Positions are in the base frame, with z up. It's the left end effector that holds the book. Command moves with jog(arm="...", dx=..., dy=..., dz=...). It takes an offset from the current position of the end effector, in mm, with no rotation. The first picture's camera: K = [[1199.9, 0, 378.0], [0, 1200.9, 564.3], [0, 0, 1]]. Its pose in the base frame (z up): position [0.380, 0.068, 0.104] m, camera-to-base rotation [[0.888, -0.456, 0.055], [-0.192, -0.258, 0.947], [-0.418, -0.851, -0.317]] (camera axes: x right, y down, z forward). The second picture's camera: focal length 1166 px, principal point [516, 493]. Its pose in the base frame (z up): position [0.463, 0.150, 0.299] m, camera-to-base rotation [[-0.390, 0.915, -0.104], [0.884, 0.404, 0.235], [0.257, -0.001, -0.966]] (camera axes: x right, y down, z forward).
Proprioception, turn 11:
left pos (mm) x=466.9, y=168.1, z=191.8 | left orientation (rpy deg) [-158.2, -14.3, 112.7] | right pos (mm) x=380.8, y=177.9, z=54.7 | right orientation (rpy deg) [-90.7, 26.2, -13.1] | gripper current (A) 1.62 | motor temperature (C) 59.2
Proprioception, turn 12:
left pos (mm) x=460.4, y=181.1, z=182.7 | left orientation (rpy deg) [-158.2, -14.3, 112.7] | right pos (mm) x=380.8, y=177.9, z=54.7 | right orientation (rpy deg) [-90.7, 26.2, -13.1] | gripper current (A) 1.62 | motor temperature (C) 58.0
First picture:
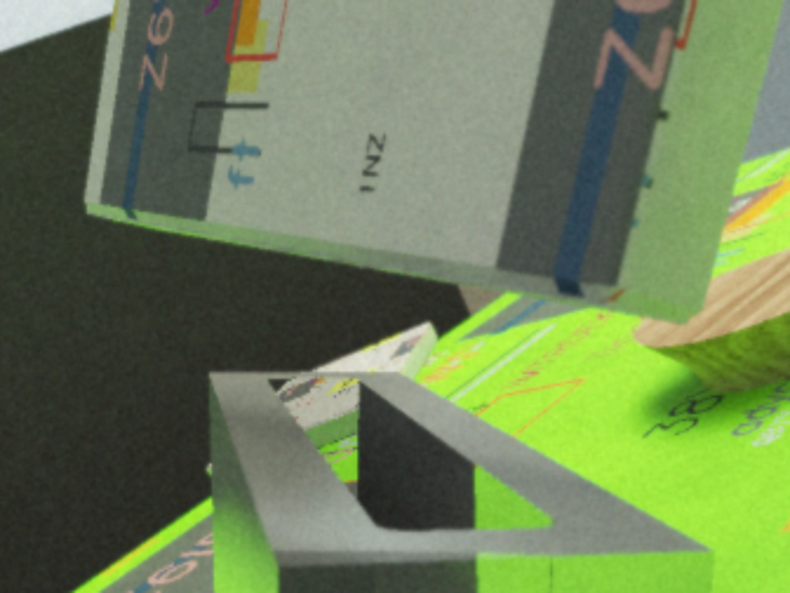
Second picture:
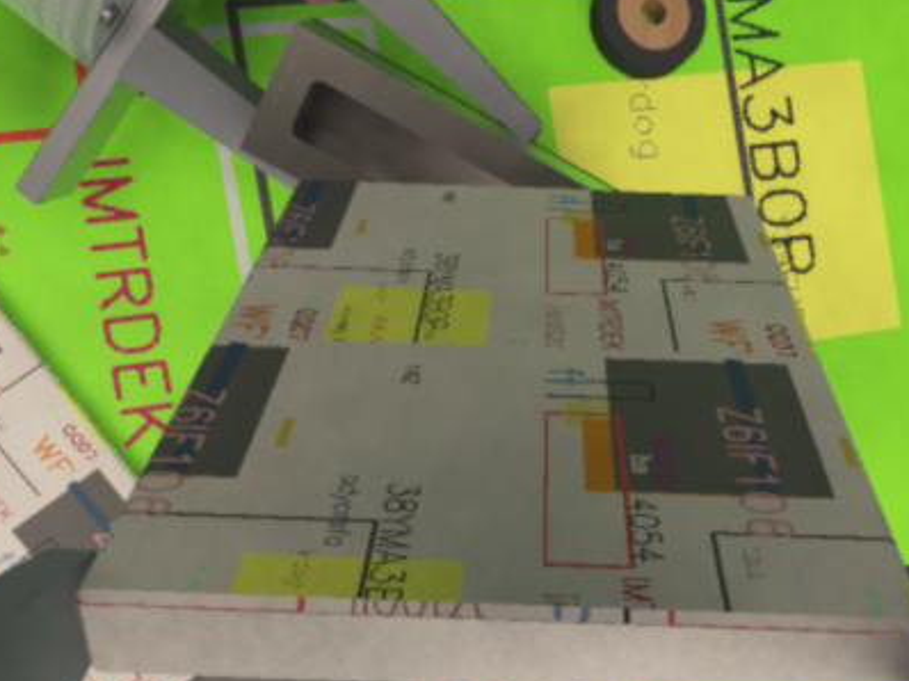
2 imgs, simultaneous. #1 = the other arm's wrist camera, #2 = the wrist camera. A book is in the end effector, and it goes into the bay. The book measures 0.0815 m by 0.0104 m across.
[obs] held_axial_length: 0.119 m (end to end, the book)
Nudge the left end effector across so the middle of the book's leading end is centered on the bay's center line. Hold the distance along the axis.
jog(arm="left", dx=3.7, dy=-2.6, dz=-1.8)
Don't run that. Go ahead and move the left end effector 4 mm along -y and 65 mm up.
jog(arm="left", dx=0.0, dy=-4.0, dz=65.0)
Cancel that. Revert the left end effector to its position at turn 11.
jog(arm="left", dx=6.5, dy=-13.0, dz=9.1)
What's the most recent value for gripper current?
1.62 A
